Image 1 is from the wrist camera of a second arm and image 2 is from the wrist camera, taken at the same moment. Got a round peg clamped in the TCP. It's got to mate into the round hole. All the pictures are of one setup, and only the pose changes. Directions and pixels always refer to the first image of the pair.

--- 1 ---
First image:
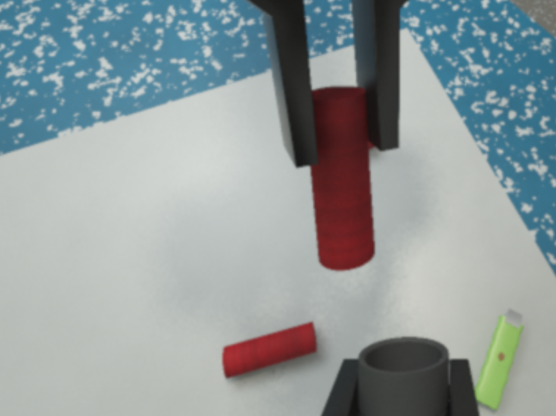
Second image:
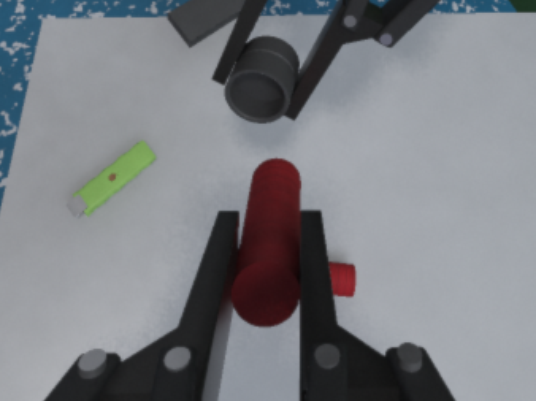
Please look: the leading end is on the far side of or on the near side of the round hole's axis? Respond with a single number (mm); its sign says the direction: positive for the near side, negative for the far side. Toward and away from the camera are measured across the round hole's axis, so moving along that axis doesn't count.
-8
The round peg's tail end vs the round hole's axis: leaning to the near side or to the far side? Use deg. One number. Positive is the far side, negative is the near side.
-21

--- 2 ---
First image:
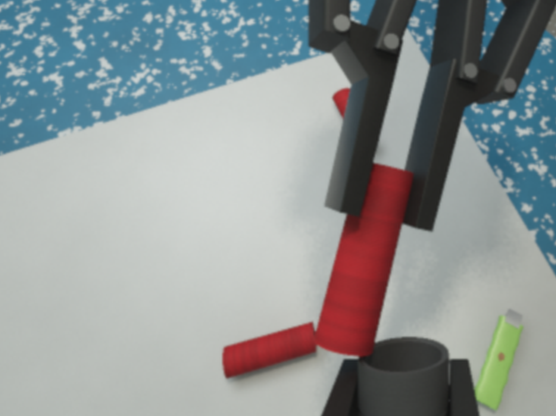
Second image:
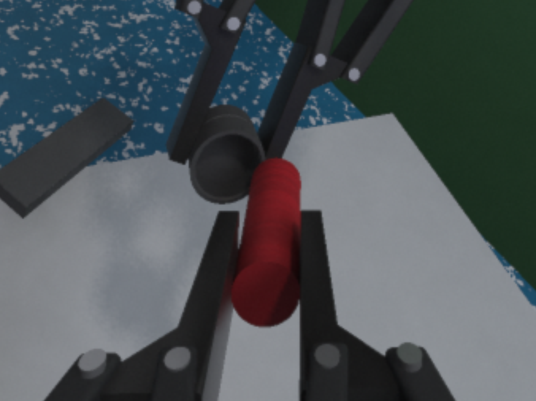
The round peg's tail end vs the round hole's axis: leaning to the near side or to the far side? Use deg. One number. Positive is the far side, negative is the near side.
5

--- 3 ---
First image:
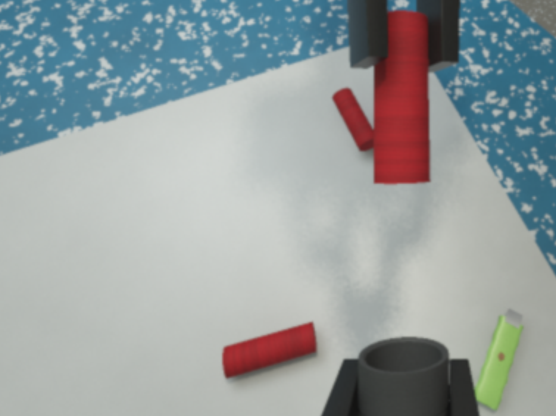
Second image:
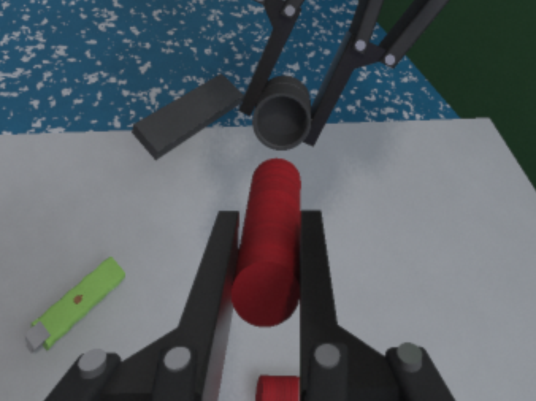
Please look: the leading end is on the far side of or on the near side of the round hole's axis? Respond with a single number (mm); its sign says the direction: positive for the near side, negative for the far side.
0
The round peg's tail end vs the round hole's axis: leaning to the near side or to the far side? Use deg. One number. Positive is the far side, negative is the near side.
0

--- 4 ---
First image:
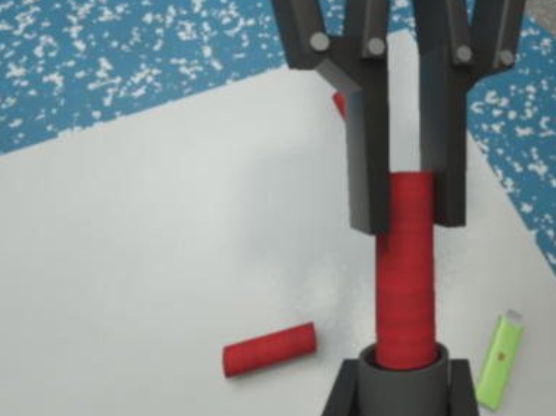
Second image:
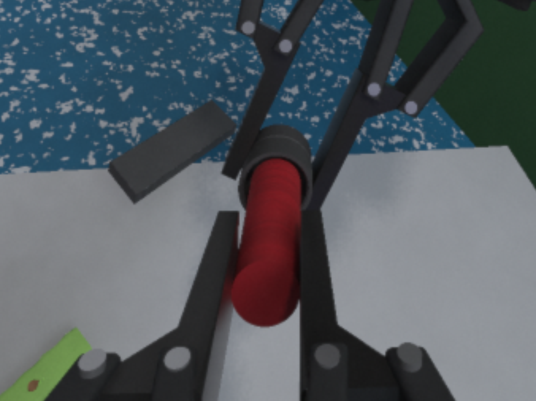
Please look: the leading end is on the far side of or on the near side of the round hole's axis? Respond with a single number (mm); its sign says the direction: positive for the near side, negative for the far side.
2
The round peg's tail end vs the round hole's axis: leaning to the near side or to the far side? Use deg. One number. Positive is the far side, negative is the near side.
0

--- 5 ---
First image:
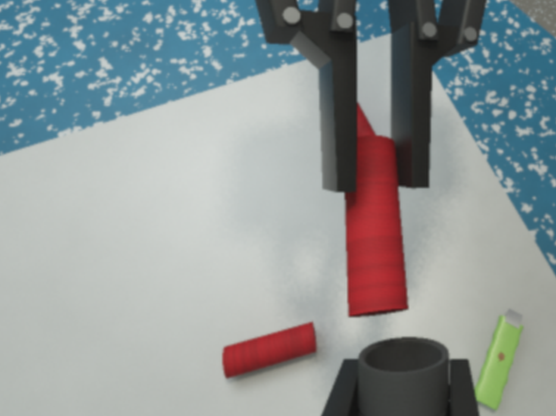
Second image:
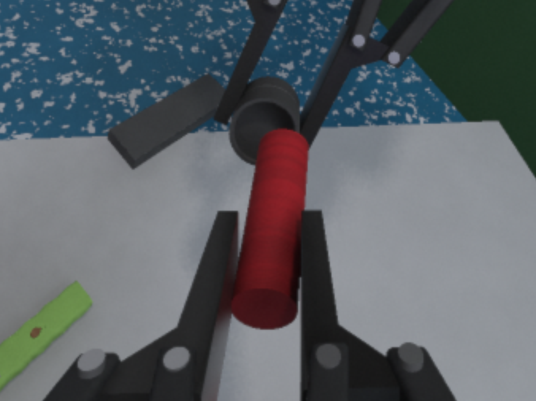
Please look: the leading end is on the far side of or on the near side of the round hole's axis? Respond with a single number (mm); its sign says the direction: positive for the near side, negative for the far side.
3
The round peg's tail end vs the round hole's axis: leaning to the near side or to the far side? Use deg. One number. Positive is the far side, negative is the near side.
21
